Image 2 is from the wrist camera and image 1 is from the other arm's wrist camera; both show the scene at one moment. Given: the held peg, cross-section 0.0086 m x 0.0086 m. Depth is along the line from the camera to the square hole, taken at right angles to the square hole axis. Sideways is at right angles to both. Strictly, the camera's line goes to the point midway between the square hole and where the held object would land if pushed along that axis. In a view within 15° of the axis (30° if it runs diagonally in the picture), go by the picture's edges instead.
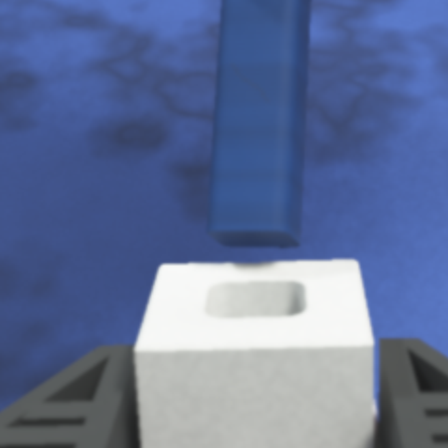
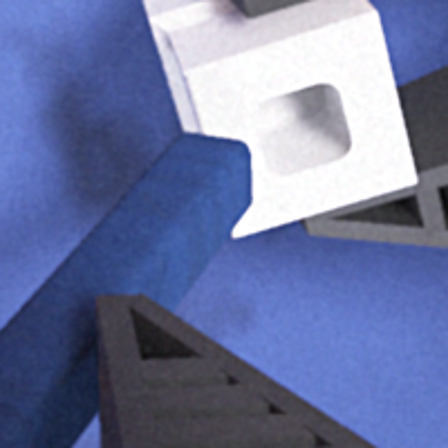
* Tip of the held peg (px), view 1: [254, 239]
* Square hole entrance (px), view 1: [256, 298]
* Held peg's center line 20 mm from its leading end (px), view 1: [264, 55]
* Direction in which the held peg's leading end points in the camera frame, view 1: [-0.05, 0.97, -0.23]
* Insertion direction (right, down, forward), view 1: [0.03, 0.95, 0.30]
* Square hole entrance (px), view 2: [303, 130]
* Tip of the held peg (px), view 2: [214, 171]
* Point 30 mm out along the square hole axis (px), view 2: [379, 270]
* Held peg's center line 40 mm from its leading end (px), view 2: [31, 392]
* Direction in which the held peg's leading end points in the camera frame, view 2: [0.49, -0.43, 0.76]
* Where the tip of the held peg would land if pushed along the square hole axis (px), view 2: [211, 161]
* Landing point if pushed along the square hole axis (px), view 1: [255, 261]
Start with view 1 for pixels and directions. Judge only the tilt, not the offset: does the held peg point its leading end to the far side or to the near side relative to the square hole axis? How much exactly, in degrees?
Near side, 30 degrees
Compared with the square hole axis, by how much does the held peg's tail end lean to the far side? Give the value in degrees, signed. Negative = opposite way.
+30
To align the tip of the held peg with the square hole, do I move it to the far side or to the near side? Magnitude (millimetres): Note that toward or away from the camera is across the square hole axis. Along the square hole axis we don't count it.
Near side, 10.2 mm
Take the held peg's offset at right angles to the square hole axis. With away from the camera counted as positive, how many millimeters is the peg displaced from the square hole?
10.2 mm
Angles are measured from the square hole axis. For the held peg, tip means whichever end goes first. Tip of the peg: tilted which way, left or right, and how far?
5° to the left
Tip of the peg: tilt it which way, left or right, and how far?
5° to the right
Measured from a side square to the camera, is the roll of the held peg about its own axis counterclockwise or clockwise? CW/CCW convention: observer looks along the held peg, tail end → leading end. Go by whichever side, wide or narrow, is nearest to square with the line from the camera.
Clockwise
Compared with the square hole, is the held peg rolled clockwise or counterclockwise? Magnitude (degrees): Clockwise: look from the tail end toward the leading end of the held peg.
Clockwise, 13 degrees
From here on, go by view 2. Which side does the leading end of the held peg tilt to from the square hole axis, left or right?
Right
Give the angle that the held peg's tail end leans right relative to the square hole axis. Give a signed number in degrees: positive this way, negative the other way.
-30
